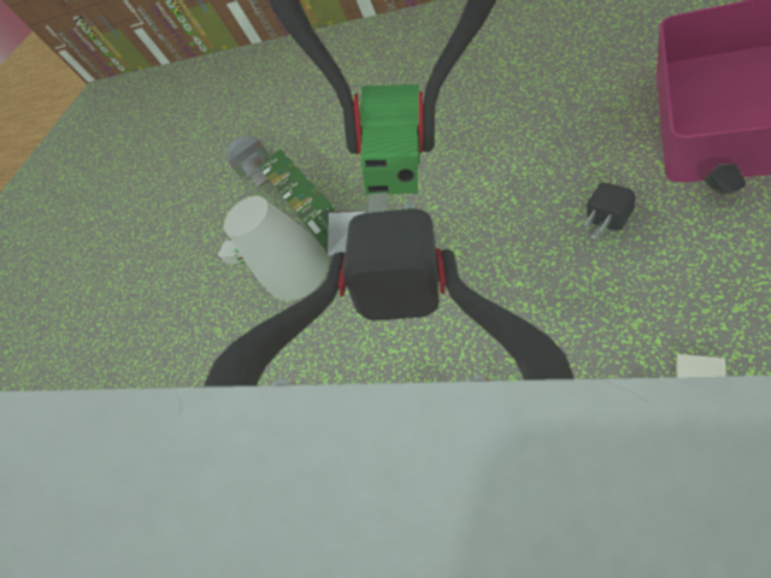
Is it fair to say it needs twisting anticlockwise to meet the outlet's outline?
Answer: No
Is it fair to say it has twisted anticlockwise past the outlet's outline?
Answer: Yes
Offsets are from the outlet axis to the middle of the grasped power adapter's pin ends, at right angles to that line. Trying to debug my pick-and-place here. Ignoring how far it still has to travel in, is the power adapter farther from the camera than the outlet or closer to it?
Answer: Farther
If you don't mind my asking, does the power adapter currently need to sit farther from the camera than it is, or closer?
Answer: closer
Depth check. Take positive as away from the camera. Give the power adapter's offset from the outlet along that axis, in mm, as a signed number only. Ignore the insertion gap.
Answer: +2
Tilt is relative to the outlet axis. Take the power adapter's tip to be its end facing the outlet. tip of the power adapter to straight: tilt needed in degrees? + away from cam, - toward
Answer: -3°
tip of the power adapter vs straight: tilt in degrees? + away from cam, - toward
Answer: +3°
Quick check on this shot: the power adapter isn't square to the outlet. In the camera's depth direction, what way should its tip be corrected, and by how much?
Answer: Toward the camera, 3°
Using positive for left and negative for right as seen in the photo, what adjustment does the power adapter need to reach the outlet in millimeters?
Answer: +2 mm
